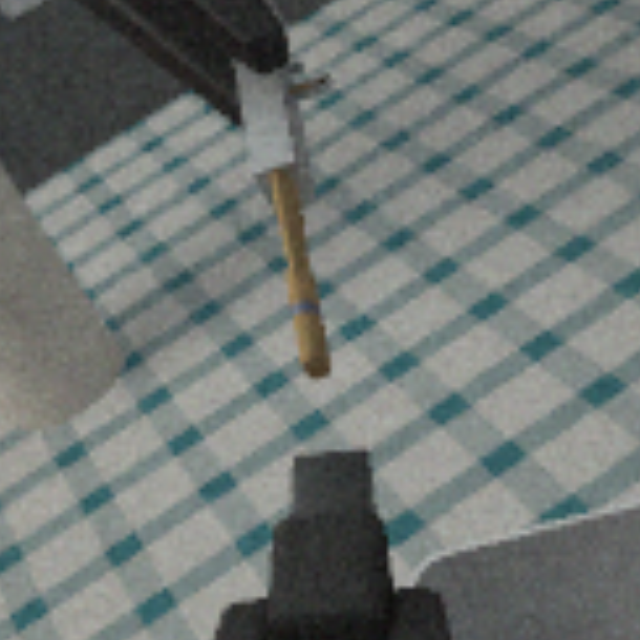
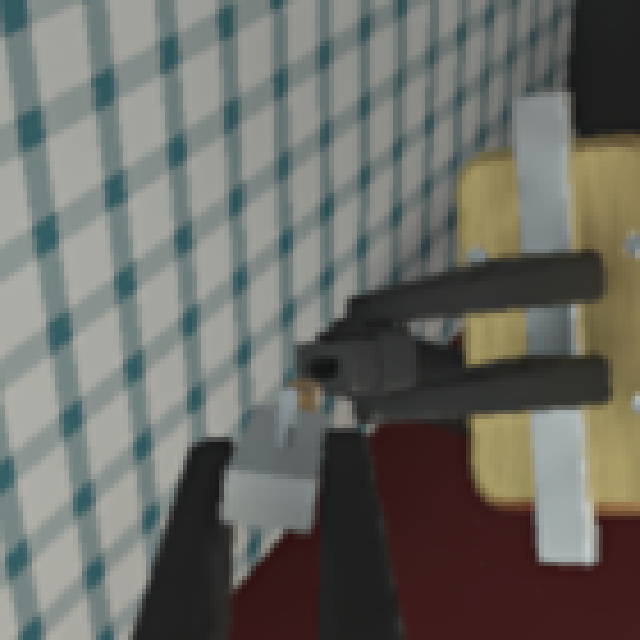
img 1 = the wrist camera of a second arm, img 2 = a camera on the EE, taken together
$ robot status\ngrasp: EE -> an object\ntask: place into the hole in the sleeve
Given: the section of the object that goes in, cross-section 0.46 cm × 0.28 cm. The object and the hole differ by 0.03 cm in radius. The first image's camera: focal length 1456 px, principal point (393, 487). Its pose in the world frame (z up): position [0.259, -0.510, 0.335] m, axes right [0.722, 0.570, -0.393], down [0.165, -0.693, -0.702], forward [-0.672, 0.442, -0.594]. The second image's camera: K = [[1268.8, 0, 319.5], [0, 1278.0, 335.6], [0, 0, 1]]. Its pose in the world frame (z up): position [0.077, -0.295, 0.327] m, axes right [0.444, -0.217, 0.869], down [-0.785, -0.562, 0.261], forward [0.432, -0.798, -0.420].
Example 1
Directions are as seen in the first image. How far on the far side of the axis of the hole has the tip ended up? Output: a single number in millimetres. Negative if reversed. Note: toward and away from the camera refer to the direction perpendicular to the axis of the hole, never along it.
-3.0
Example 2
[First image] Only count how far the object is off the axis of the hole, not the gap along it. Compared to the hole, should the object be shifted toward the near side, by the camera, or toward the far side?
Toward the far side, 3.0 mm.
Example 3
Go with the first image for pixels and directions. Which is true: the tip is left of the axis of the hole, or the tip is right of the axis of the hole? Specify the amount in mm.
left, 2.4 mm
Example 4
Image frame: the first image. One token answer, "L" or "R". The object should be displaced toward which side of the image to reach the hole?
R
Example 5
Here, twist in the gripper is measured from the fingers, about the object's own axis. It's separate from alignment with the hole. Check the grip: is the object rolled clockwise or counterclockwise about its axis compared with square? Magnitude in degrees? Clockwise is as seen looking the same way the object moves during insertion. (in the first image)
Can't tell exactly from this view: probably between 31.0 deg clockwise and 6.0 deg counterclockwise. A closer look or another angle would help.
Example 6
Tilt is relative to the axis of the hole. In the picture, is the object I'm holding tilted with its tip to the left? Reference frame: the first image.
No
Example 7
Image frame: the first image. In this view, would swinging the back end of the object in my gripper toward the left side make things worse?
Yes
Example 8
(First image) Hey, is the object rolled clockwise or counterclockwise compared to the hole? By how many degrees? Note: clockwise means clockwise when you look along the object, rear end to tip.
Unclear from this view: probably between 32.0 deg clockwise and 5.0 deg counterclockwise. I'd look again from closer, or from another side.
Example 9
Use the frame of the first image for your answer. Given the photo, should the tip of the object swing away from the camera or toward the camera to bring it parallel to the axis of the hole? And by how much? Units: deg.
toward, 19.7 deg
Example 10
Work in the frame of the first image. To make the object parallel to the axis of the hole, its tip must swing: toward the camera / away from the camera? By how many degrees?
toward, 19.7 deg
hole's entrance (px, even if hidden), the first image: (336, 483)
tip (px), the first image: (316, 368)
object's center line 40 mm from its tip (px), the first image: (267, 87)
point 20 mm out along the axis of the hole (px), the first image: (338, 362)
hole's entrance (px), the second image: (323, 367)
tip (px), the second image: (302, 389)
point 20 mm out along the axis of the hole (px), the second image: (262, 379)
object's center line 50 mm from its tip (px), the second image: (271, 490)
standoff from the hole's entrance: 14.8 mm
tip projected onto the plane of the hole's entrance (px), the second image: (344, 379)
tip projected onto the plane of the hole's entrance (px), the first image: (313, 460)
